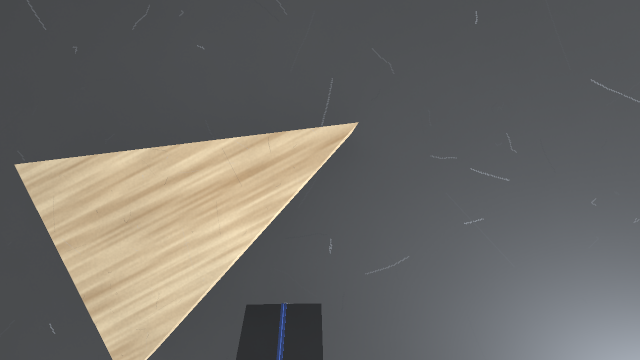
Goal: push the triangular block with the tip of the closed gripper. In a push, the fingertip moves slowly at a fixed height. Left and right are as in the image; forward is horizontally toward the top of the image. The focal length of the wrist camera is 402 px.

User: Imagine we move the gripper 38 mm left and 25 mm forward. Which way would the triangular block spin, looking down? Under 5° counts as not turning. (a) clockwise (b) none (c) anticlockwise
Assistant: a

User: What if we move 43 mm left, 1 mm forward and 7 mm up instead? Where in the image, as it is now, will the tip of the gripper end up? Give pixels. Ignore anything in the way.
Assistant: [148, 319]

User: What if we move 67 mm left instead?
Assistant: [84, 317]
